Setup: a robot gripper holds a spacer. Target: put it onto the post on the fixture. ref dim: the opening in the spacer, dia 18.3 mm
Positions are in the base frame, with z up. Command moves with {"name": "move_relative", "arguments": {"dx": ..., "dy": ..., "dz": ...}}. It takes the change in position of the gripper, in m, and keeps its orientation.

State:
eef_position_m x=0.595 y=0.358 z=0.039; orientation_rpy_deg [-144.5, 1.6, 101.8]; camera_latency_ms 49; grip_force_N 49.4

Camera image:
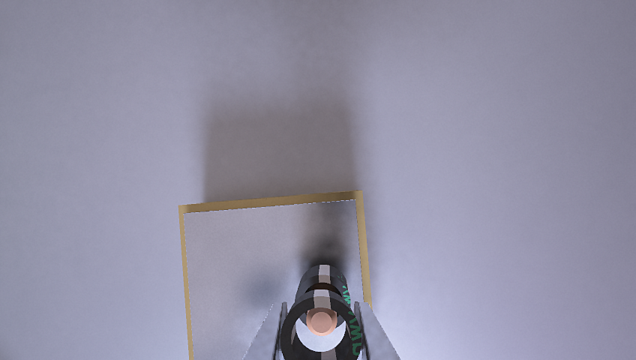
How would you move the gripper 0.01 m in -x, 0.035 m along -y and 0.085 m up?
{"name": "move_relative", "arguments": {"dx": -0.010, "dy": -0.035, "dz": 0.085}}
